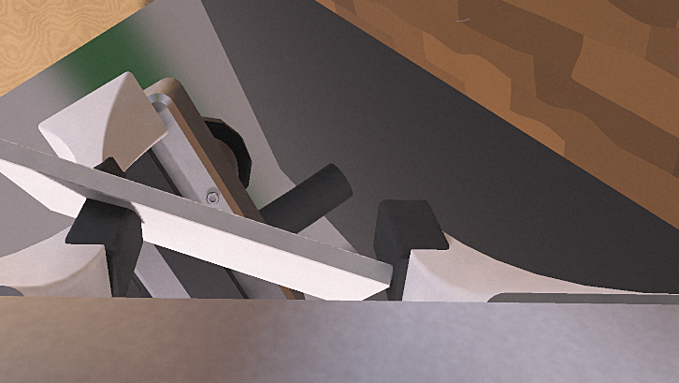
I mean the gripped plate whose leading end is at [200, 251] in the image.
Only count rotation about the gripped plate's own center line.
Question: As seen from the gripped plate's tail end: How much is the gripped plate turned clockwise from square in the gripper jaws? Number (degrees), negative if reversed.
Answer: 17

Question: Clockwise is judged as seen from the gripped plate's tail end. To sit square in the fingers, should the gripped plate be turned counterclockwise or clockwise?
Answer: counterclockwise

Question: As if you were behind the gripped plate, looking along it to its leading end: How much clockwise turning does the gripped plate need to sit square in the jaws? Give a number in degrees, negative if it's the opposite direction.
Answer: -17
